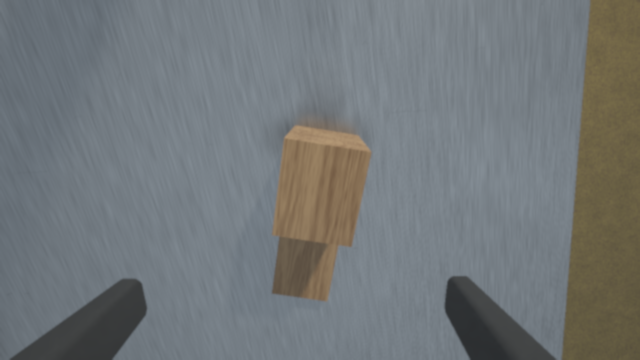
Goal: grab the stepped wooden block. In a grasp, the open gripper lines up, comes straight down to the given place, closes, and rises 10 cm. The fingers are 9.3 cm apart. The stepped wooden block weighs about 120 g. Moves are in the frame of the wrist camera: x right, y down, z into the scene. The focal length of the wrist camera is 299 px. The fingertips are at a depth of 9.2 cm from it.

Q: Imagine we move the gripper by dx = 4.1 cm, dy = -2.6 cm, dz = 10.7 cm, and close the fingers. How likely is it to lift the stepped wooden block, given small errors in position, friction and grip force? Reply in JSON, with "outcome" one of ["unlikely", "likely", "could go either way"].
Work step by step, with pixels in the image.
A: Open fingertips: (299, 195) and (439, 193)
Their height above the table: 2.9 cm
Way in: a finger hits the stepped wooden block at (293, 206).
Answer: {"outcome": "unlikely"}
